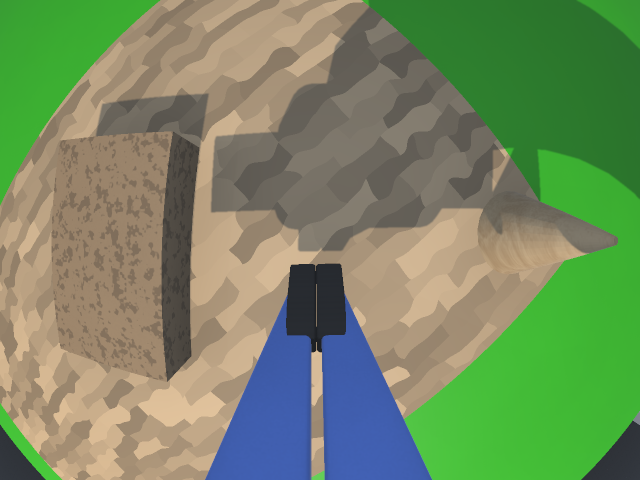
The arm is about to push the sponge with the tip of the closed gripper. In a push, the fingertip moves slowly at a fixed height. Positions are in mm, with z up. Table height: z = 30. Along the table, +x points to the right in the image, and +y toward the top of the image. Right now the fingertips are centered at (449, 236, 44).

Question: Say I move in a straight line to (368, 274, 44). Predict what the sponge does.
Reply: It slides, and turns counterclockwise by about 30° (seen from above).

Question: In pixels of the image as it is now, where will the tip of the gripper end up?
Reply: (130, 181)

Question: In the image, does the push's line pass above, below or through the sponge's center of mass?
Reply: Above it

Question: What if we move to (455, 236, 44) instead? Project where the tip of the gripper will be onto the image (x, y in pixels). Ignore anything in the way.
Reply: (331, 271)

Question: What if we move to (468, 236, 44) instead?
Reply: (364, 271)

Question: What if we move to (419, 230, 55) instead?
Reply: (231, 292)

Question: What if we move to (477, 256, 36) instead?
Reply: (384, 220)

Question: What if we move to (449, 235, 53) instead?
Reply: (315, 279)

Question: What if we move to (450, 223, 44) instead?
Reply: (316, 305)
